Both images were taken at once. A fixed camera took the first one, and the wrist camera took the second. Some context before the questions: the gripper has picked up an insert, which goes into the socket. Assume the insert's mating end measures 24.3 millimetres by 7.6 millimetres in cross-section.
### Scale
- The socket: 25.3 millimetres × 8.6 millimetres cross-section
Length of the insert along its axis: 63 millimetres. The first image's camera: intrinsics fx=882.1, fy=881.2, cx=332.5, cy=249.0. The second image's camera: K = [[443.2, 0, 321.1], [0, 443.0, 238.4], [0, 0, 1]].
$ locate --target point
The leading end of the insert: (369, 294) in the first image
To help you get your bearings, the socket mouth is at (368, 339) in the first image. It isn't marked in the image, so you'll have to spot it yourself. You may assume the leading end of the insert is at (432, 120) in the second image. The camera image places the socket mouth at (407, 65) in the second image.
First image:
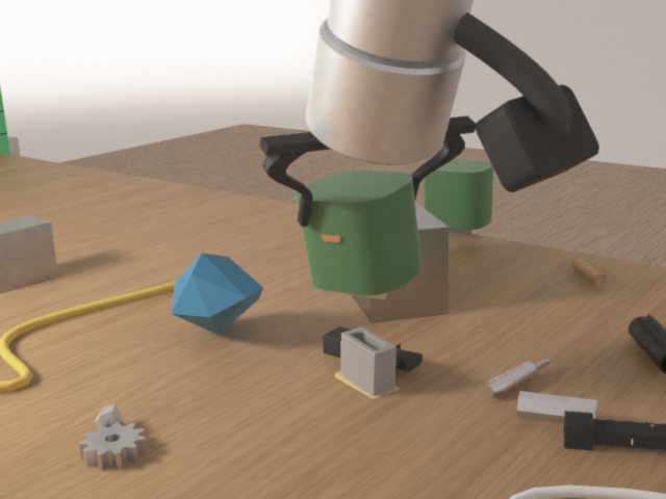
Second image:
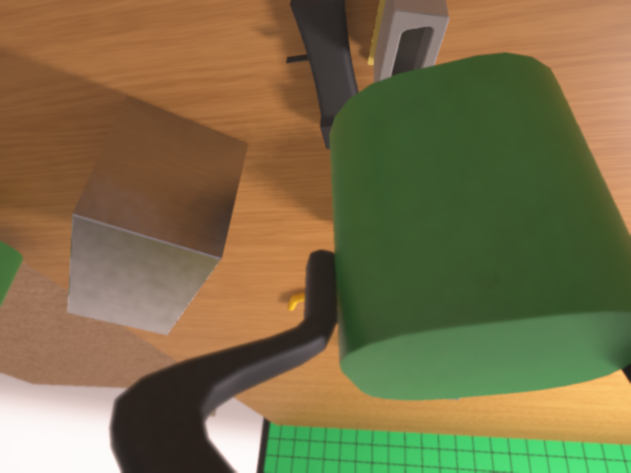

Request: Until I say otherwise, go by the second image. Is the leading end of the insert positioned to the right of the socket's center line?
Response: Yes
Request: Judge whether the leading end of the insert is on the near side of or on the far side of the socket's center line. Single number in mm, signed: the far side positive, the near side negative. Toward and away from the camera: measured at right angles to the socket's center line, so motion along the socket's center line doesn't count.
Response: -3
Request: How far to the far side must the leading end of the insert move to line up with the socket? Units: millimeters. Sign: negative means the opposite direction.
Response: 3
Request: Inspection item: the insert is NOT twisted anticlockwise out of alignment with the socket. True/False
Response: False
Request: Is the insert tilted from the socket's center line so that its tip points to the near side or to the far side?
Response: Near side
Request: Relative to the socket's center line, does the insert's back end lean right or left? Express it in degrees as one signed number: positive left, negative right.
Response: -5
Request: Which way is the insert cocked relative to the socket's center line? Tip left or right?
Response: Left
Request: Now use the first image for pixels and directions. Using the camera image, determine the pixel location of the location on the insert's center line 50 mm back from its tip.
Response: (357, 209)
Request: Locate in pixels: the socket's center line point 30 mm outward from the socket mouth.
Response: (369, 291)
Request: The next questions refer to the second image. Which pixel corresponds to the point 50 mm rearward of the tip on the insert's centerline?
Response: (473, 303)
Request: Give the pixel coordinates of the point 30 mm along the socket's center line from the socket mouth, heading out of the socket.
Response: (412, 130)
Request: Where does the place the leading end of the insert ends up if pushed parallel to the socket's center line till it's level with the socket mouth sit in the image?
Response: (425, 52)
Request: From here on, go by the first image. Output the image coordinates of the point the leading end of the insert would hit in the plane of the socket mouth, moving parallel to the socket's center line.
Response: (368, 345)
